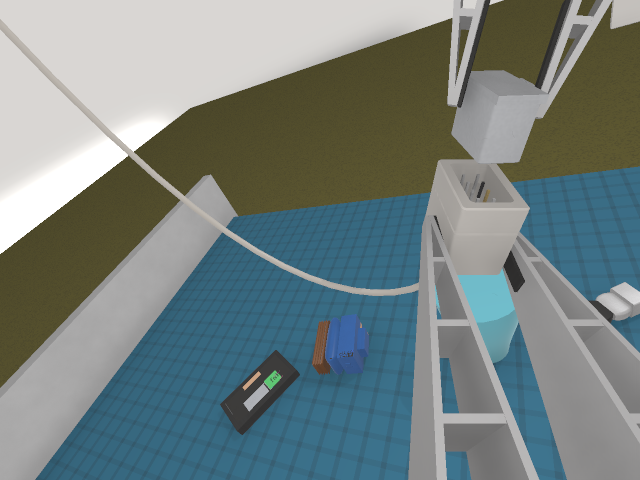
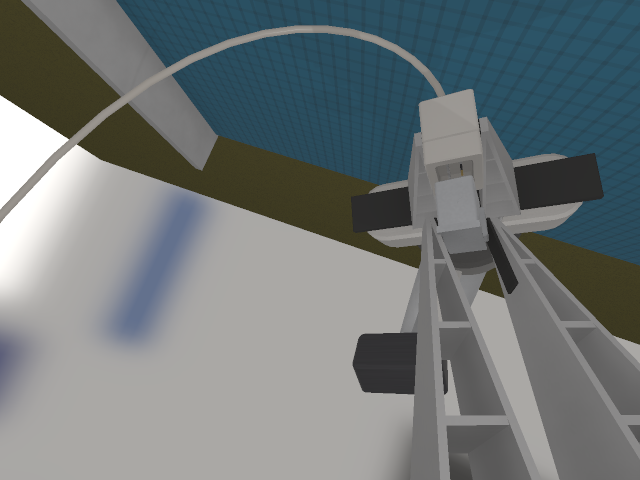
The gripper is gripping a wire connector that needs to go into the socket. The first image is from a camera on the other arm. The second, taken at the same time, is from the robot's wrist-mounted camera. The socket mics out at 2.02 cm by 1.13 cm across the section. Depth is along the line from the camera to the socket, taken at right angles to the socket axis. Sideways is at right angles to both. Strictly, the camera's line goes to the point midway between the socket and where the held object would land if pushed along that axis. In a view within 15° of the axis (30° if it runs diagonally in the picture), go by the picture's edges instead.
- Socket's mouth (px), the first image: [479, 181]
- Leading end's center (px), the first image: [482, 147]
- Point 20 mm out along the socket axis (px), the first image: [504, 107]
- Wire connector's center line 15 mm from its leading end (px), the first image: [499, 88]
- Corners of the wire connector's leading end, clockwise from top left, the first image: [449, 133], [486, 132], [520, 163], [478, 164]
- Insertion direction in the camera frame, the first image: [0.00, 0.76, 0.65]
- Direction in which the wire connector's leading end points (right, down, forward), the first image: [0.01, 0.78, 0.63]
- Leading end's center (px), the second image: [457, 192]
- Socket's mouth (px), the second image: [455, 177]
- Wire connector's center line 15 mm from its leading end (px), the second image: [462, 236]
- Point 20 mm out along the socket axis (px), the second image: [462, 233]
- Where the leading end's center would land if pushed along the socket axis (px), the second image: [455, 171]
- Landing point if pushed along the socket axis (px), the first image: [474, 172]

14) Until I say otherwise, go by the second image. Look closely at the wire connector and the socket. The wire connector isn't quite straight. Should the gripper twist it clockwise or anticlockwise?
clockwise

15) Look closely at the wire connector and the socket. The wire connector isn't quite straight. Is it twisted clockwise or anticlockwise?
anticlockwise

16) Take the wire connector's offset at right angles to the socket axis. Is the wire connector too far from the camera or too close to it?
Too close to the camera, by 4.8 mm.

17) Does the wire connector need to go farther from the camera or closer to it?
Farther from the camera, by 4.8 mm.

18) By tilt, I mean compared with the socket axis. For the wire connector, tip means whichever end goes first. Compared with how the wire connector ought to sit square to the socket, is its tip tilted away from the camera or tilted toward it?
Away from the camera

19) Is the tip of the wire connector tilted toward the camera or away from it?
away

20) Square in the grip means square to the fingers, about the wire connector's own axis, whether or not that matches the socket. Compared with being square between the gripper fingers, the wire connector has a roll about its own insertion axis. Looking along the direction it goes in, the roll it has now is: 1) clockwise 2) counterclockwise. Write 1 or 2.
2

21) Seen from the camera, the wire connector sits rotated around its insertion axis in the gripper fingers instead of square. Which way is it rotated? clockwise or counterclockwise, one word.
counterclockwise

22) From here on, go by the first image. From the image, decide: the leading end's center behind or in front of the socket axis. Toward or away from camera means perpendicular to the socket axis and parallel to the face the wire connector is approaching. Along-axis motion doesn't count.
Behind

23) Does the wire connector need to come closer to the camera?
Yes.
